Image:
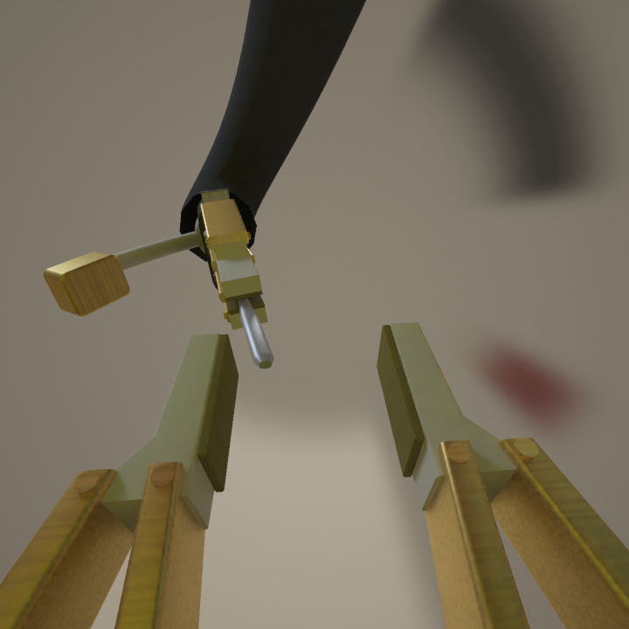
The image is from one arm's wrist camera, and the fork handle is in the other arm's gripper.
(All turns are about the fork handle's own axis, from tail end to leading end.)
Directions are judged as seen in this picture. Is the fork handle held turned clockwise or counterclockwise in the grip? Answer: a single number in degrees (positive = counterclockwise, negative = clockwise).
-14
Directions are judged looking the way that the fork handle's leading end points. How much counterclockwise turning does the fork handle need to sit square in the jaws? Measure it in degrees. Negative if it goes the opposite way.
-14
